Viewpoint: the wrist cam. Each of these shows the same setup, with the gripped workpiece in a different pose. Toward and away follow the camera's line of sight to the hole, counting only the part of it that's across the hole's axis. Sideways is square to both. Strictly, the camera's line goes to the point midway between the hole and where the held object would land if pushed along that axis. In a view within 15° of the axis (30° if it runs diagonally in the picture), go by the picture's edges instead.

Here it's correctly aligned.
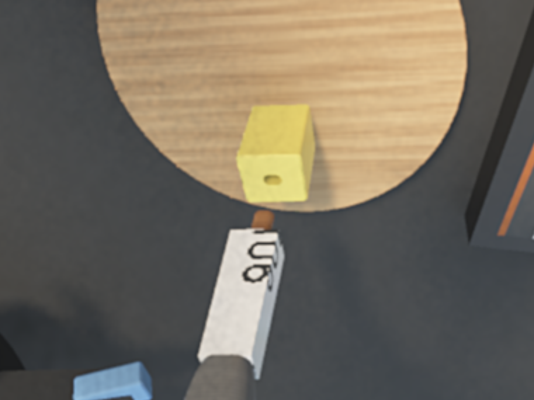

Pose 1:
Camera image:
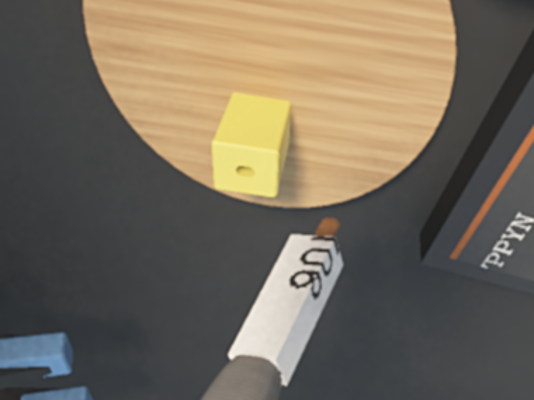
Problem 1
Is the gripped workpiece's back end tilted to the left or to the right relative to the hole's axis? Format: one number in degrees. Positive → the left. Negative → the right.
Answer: +13
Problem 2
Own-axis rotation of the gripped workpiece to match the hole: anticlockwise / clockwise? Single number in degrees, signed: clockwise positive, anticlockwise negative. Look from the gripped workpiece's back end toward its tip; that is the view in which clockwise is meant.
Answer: +19
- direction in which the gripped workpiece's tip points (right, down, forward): [0.25, -0.69, 0.68]

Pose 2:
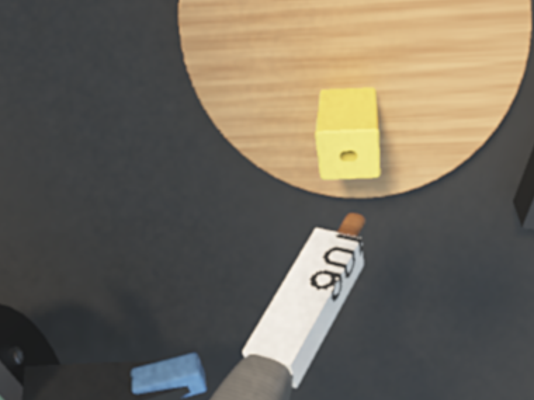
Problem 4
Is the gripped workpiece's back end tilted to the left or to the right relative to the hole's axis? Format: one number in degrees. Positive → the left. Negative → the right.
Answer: +21
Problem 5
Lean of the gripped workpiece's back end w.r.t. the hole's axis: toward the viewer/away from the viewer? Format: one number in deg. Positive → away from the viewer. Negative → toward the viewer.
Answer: +6
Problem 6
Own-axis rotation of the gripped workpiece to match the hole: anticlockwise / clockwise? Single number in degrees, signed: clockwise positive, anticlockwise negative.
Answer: 0
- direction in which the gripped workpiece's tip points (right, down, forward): [0.34, -0.70, 0.63]

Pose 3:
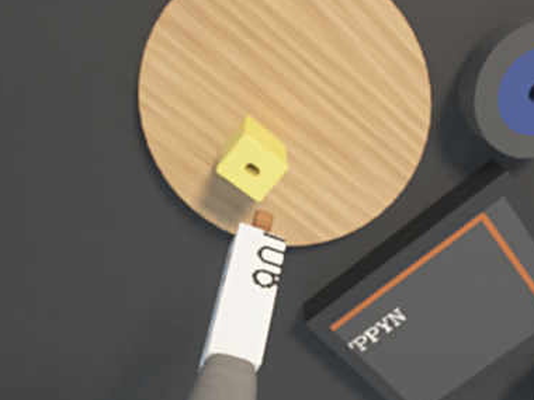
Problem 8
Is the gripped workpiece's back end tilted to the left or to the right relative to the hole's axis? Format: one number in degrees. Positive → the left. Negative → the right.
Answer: +8
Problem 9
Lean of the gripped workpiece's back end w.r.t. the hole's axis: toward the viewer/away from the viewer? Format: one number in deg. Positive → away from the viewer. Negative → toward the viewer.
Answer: +19
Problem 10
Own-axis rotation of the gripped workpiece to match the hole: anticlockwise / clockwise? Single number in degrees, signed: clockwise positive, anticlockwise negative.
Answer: +18
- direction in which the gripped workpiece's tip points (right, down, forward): [0.01, -0.72, 0.69]

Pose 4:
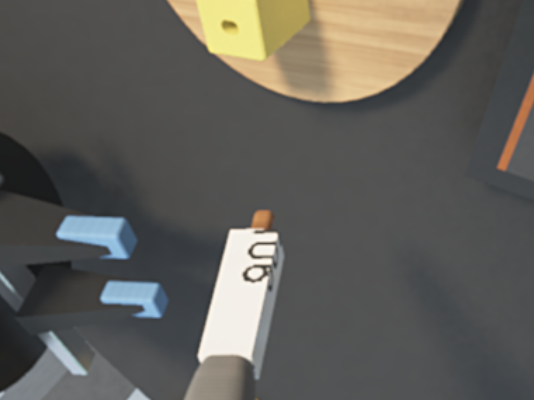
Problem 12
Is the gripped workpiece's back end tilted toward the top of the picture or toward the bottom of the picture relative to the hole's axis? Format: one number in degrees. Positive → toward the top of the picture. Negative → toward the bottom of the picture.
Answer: -14
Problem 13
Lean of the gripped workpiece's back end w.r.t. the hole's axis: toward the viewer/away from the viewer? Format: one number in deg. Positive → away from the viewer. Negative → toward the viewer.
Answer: -16
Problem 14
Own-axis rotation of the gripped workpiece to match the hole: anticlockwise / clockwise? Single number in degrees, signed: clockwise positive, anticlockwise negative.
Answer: +1
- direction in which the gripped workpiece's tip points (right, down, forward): [0.01, -0.72, 0.69]

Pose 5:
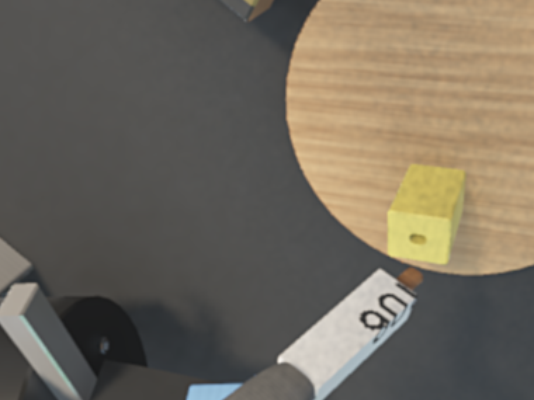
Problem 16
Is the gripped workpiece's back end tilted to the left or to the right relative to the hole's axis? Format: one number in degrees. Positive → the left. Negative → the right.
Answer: +19
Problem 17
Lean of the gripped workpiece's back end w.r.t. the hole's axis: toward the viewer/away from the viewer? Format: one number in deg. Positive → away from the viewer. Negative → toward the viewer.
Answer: -2
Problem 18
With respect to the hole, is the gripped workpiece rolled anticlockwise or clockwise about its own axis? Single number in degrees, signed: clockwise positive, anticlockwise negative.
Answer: +17
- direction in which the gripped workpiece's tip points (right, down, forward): [0.56, -0.46, 0.69]

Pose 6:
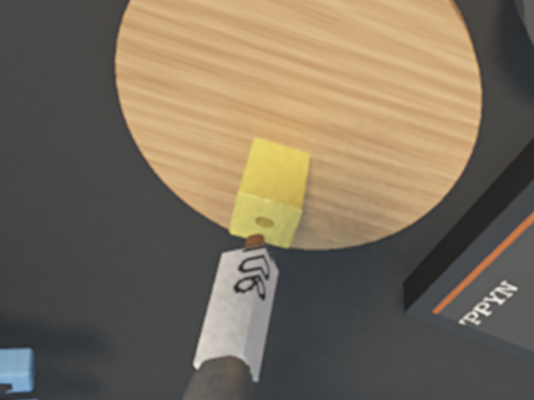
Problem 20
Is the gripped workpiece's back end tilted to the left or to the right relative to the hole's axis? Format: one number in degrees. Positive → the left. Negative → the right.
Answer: 0
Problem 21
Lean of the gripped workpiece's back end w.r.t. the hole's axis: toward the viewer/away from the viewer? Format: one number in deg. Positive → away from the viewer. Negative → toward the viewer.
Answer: -8
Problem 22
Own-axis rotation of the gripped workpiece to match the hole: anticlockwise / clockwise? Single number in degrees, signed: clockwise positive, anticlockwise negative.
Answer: +32
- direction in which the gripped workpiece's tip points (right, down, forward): [-0.05, -0.63, 0.78]

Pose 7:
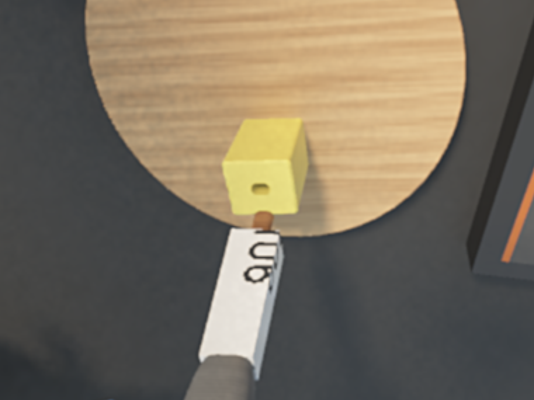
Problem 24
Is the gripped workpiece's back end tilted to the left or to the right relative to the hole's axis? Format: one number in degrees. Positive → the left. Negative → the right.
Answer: -3
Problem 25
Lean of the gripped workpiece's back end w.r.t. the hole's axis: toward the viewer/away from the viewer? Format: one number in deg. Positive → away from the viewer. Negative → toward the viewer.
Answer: +7
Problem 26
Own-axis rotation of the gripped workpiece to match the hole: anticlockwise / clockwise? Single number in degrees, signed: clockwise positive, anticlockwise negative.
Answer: -4
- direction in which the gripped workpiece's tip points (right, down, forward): [0.01, -0.72, 0.69]
